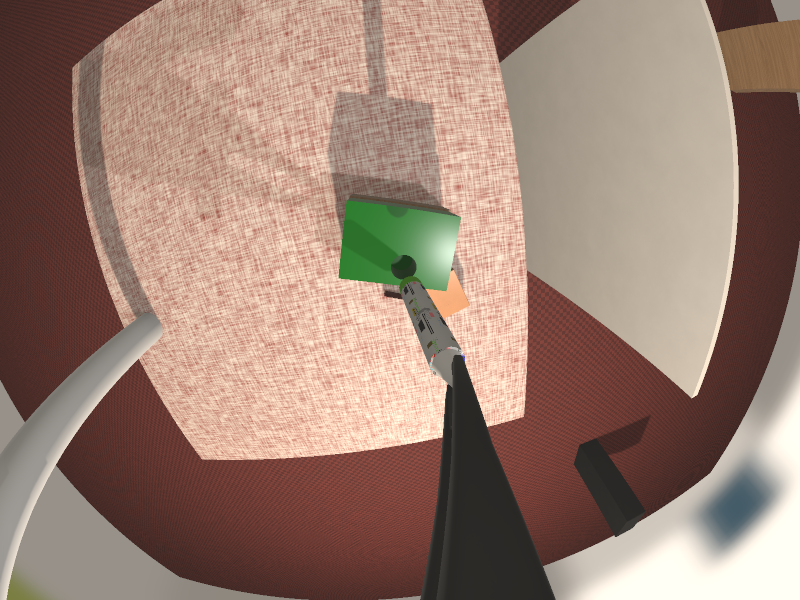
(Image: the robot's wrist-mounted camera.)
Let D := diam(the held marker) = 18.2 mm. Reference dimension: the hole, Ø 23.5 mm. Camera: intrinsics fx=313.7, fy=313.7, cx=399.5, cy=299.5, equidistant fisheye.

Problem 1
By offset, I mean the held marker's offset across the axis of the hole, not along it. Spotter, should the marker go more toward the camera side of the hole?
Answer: Yes
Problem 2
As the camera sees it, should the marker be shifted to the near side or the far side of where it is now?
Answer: the near side
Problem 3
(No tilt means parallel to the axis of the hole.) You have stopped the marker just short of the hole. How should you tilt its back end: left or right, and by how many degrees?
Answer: Left, 4°
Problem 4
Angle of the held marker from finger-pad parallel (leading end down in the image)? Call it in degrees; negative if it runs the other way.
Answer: -2
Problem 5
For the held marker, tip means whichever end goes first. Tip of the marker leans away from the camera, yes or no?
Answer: No
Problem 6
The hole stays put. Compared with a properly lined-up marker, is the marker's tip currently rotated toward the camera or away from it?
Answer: The tip is rotated 3° toward the camera.
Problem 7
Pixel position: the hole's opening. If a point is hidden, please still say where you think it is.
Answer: (403, 267)
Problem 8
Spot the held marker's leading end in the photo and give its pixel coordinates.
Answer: (410, 286)
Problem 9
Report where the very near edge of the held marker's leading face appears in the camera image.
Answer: (407, 277)
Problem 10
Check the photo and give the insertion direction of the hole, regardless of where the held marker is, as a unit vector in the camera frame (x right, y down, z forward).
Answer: [-0.07, -0.37, 0.93]
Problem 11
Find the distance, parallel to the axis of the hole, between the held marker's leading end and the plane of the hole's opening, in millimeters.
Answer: Unclear from this far: probably 35 to 64 mm. A closer look would settle it.
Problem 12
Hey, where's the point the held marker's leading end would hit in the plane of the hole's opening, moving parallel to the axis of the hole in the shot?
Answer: (405, 271)
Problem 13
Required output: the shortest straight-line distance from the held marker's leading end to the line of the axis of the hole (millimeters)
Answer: 3.8 mm
